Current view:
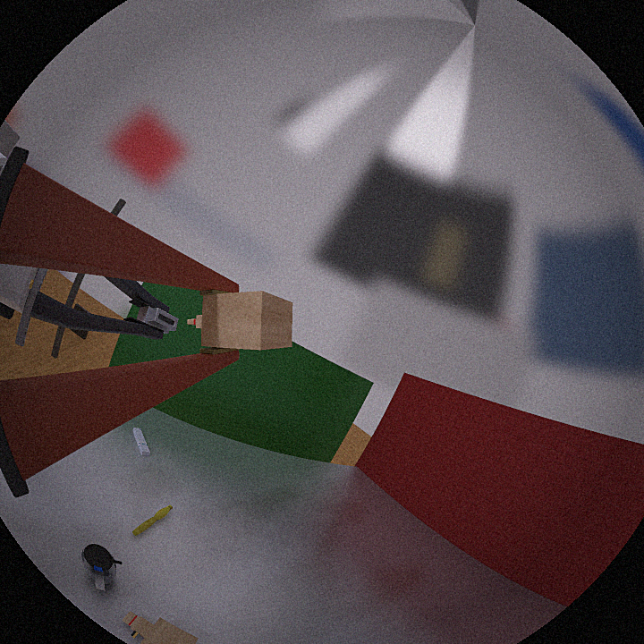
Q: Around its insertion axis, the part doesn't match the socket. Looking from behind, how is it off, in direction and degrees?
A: Counter-clockwise by 17°
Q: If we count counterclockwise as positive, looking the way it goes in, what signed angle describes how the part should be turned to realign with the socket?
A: -17°
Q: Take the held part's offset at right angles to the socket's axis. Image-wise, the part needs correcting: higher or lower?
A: Higher
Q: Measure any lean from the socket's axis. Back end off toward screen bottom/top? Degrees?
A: Toward screen bottom, 2°
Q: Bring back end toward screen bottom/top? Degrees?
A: Toward screen top, 2°
